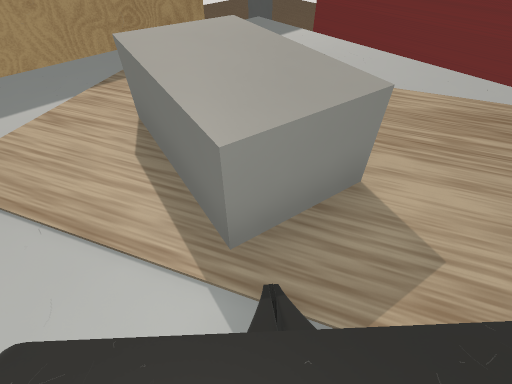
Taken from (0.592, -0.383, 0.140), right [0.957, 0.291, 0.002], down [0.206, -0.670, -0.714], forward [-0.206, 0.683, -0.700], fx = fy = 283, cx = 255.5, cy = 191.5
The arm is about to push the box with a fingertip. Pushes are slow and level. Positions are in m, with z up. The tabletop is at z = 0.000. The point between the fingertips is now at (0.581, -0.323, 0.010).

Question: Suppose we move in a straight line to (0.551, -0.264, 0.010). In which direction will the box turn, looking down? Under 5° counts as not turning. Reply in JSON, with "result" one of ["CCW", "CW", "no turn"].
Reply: {"result": "no turn"}

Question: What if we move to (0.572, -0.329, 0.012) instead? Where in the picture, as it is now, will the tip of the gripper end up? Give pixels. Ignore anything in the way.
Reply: (249, 303)

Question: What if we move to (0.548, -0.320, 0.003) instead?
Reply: (210, 282)

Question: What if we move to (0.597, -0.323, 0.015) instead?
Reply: (304, 304)
